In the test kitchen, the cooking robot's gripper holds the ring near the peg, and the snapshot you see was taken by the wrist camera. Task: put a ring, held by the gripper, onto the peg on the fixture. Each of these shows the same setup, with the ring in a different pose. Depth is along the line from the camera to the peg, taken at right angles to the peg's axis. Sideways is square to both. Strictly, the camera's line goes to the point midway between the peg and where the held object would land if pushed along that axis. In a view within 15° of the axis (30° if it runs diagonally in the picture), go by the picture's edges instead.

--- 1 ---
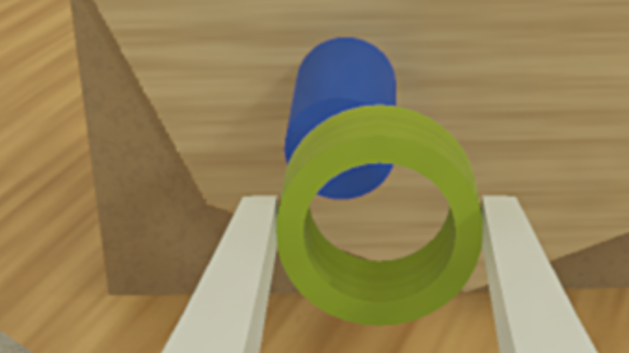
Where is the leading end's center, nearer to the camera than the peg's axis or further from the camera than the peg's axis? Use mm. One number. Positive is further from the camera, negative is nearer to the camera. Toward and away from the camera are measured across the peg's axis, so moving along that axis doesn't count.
-3
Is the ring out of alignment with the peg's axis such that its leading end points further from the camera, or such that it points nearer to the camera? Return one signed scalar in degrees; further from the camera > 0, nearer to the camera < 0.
4
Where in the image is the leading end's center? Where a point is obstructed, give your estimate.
(379,196)
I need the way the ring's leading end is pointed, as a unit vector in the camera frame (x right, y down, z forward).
[0.00, -0.37, 0.93]

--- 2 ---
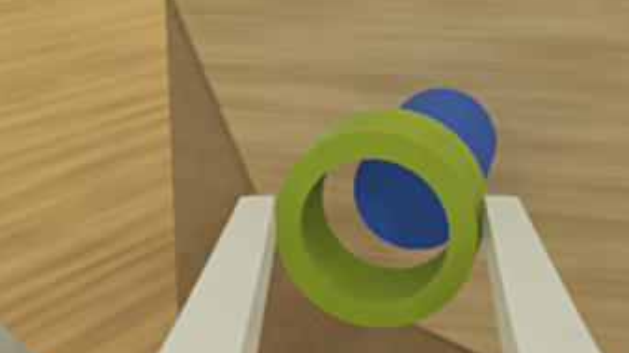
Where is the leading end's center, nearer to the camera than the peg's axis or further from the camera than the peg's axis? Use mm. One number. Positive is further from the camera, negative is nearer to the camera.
2
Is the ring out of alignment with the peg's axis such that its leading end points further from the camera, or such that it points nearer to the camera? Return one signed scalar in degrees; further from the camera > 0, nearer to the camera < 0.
0
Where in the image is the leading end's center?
(392,201)
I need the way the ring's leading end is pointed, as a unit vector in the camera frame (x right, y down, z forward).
[0.19, -0.28, 0.94]

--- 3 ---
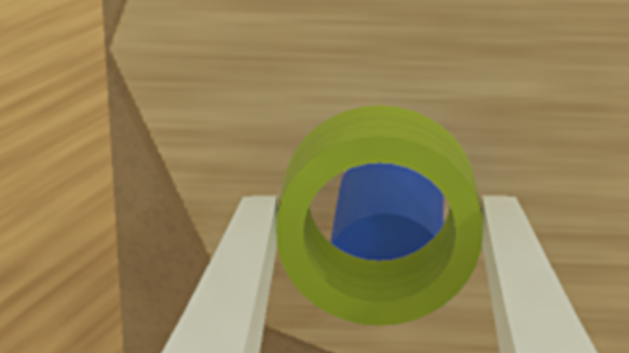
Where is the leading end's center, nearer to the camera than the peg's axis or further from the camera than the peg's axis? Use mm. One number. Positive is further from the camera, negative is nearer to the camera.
-13
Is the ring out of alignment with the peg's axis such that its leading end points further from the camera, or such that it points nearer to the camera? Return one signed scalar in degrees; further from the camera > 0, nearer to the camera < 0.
0
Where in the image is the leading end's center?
(379,196)
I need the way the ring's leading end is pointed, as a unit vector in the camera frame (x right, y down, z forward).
[0.00, -0.37, 0.93]

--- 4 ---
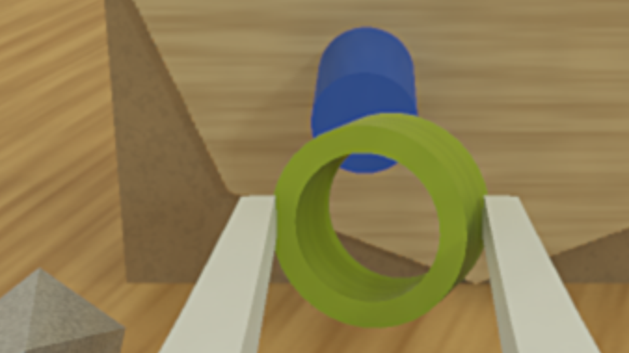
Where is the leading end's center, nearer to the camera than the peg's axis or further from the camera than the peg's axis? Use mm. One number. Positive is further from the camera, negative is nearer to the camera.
1
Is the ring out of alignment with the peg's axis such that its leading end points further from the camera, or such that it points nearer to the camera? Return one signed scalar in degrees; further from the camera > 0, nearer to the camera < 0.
11
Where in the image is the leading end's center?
(396,208)
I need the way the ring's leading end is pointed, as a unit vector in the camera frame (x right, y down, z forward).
[0.32, -0.17, 0.93]

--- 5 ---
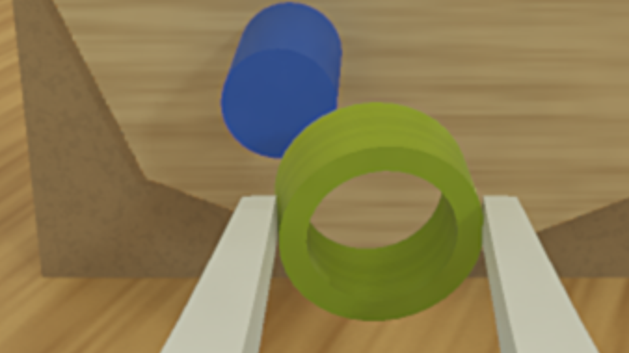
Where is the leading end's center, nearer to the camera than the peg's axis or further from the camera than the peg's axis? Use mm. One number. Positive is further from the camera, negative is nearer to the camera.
5
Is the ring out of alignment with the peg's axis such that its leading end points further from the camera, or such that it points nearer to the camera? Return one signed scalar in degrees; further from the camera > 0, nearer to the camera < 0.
-7
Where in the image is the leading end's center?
(371,188)
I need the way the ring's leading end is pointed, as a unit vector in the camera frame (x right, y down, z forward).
[-0.12, -0.49, 0.86]
